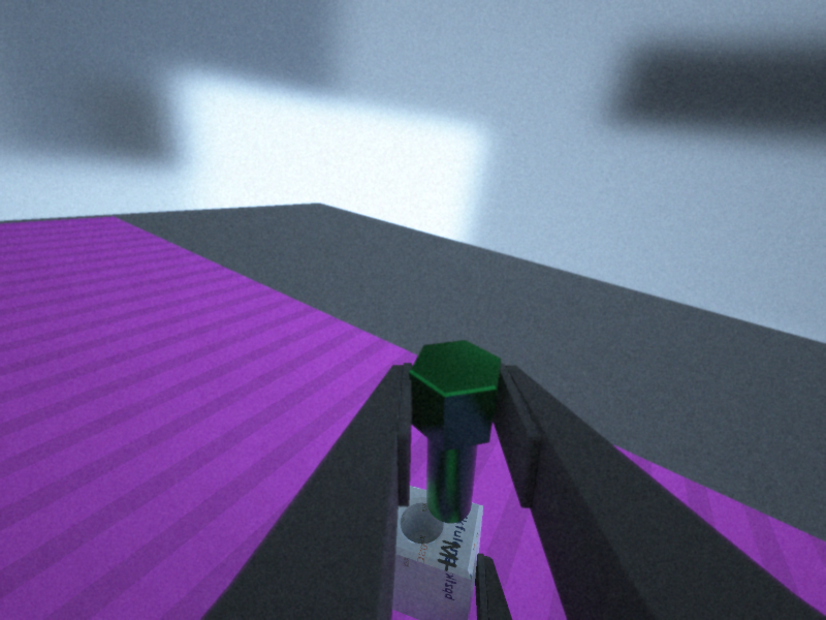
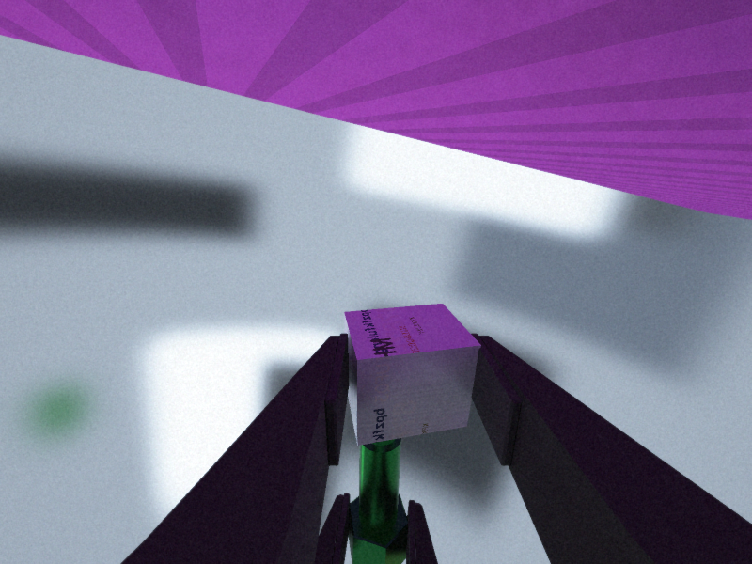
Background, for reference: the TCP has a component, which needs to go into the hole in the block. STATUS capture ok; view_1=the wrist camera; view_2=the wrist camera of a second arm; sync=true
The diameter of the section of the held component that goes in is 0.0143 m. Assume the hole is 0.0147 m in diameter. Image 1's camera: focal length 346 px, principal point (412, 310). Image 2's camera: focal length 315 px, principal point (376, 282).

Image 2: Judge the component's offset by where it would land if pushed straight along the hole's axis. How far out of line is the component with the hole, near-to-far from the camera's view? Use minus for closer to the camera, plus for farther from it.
-2.2 mm
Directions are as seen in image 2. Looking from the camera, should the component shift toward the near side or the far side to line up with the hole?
Far side
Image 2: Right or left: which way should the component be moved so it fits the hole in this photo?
right
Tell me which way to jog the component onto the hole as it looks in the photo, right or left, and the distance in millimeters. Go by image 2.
Right, 8.5 millimeters
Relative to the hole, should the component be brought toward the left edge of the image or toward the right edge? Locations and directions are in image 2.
It should be brought toward the right edge.
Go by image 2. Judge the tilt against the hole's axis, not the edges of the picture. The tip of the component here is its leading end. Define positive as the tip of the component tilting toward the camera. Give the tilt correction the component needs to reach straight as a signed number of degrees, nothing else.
6
